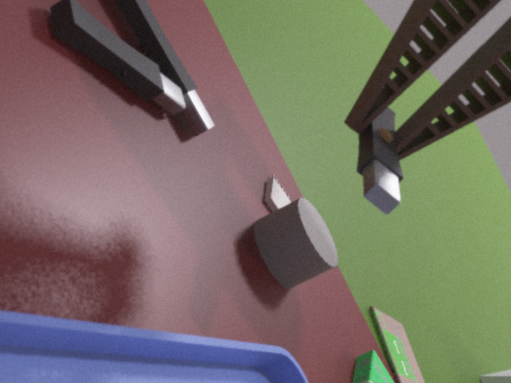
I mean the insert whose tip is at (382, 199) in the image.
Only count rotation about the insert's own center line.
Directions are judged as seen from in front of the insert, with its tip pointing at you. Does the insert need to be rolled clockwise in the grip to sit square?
Yes
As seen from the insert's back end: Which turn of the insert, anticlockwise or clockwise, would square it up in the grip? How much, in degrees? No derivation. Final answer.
7.1 degrees anticlockwise
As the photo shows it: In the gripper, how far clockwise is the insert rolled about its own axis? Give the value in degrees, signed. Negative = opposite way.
-7.1
